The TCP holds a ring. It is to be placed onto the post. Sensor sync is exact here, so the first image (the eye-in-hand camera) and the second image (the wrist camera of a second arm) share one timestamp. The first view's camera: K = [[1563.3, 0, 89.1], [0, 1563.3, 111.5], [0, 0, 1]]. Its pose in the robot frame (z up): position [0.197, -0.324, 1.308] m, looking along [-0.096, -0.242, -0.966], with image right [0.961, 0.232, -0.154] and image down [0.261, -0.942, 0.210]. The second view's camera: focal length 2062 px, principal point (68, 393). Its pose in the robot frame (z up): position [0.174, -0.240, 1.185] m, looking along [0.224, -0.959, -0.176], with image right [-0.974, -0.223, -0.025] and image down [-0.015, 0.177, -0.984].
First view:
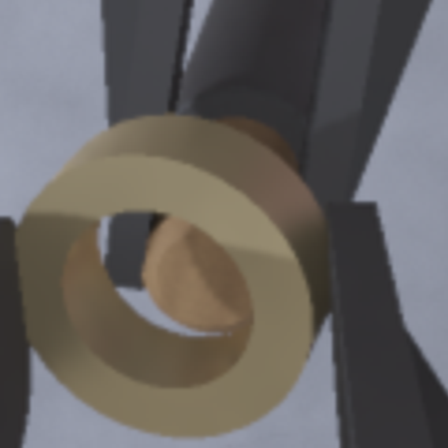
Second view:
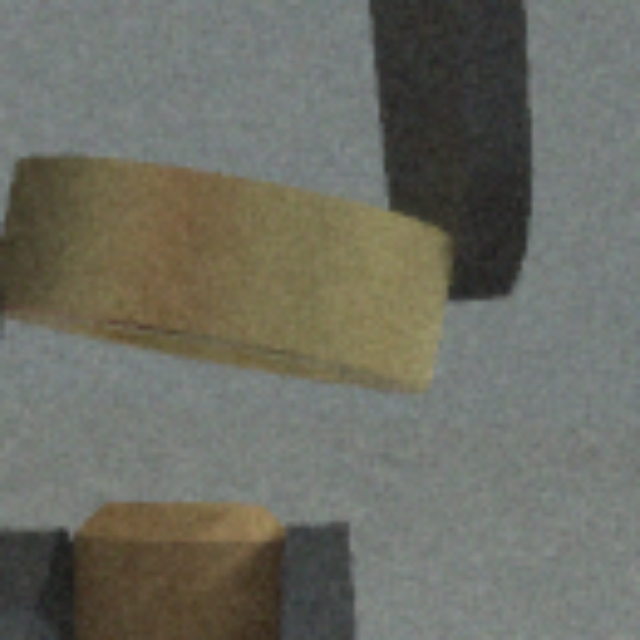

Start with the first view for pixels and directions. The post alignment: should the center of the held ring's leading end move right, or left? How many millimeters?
right, 2.7 mm

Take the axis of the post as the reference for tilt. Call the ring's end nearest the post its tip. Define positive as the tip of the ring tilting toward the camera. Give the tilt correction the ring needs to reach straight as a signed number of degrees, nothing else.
-3.5

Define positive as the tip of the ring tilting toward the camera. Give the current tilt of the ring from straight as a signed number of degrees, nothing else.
3.5

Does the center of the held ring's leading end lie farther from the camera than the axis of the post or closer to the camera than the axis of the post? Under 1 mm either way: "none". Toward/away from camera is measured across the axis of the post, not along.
closer

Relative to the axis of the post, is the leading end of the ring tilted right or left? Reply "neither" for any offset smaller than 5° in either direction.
right

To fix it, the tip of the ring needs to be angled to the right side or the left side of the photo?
It needs to be angled to the left side.
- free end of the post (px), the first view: (209, 280)
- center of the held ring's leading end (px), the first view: (188, 253)
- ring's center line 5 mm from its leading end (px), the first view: (171, 277)
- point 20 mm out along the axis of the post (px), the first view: (182, 381)
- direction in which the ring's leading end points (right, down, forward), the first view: [0.36, -0.38, 0.85]
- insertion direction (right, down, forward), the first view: [0.19, -0.37, 0.91]
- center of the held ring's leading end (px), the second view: (206, 352)
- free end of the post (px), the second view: (183, 505)
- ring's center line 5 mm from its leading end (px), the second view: (220, 276)
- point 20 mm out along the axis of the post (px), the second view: (187, 215)
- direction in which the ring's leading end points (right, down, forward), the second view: [-0.19, 0.98, -0.02]
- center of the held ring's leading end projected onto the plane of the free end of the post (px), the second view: (203, 513)
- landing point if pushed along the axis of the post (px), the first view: (202, 206)
